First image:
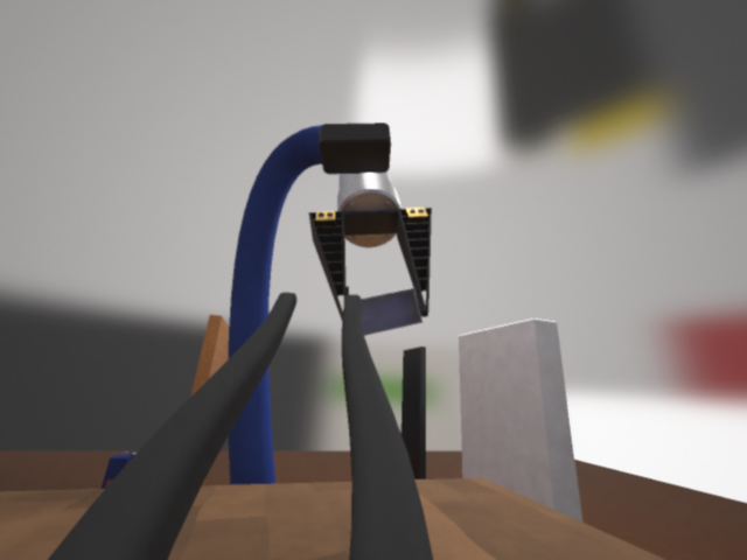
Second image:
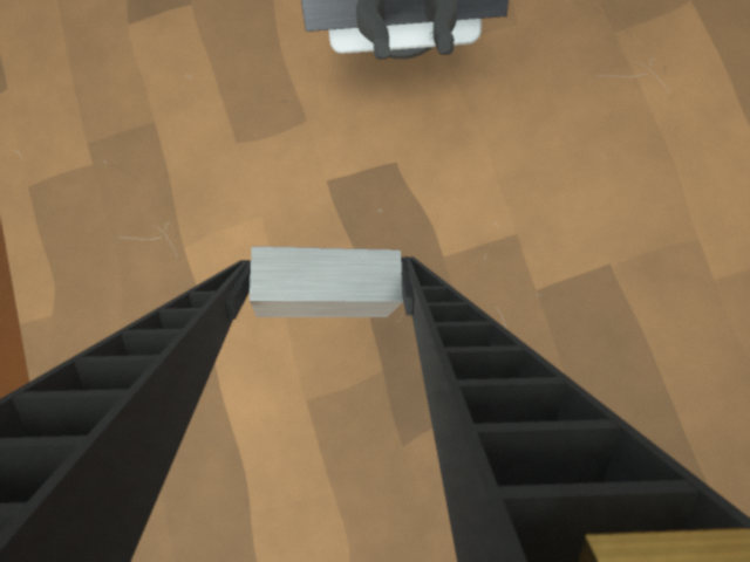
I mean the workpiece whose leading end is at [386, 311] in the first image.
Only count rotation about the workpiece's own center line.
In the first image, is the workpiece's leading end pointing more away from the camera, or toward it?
Toward

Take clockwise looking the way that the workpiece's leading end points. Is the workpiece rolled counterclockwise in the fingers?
No

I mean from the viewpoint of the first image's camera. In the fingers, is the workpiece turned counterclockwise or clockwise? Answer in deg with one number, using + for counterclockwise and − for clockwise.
+9

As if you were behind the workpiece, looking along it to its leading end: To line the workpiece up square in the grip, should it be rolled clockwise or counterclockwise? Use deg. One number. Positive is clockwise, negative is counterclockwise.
-9
